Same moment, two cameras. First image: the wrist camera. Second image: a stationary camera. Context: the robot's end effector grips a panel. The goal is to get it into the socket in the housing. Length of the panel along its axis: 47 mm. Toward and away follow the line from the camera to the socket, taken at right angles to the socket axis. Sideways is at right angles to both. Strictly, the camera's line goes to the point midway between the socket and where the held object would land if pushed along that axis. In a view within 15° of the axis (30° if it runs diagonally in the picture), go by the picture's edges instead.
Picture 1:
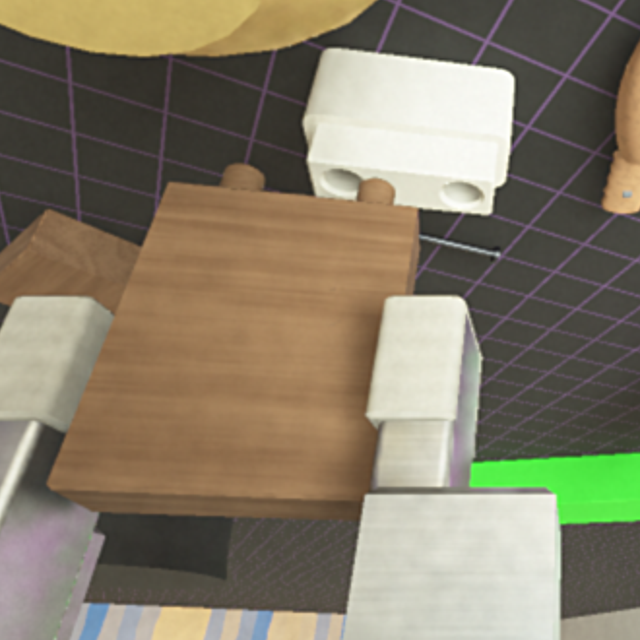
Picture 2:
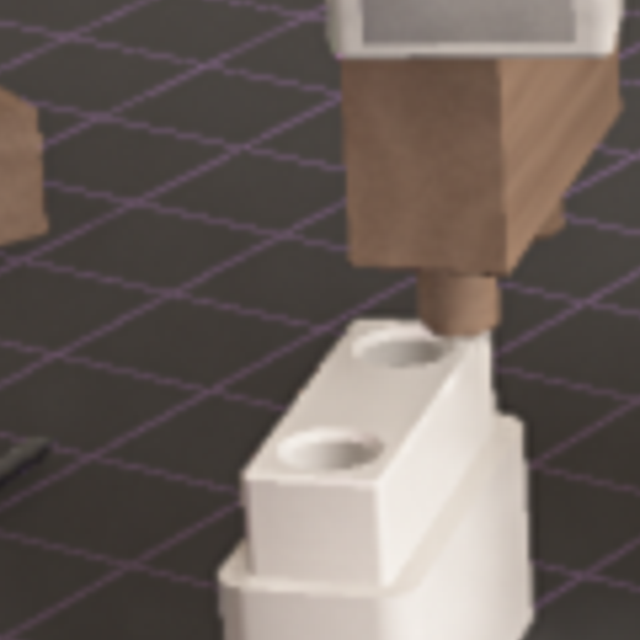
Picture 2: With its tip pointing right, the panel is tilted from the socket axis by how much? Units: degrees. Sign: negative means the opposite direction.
-1
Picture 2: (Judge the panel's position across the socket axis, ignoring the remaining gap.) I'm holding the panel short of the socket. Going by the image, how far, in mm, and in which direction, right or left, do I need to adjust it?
9 mm, left
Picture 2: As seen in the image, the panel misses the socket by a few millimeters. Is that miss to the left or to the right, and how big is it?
To the right, 9 mm
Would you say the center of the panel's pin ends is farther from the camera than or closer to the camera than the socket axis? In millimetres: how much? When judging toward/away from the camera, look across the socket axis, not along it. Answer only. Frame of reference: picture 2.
10 mm farther
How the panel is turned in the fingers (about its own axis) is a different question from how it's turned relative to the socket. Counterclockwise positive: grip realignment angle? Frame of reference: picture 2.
+10°
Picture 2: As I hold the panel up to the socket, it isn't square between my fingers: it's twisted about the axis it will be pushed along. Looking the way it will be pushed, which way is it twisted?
Clockwise
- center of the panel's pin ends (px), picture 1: (313, 179)
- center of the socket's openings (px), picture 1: (403, 189)
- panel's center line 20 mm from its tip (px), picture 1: (282, 296)
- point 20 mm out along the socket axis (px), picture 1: (385, 297)
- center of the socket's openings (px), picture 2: (367, 397)
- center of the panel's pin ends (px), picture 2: (493, 279)
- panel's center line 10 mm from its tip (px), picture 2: (487, 145)
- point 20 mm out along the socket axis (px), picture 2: (350, 125)
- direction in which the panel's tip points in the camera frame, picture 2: [-0.02, 0.87, 0.49]
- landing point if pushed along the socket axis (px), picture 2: (496, 337)
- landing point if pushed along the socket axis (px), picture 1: (318, 157)
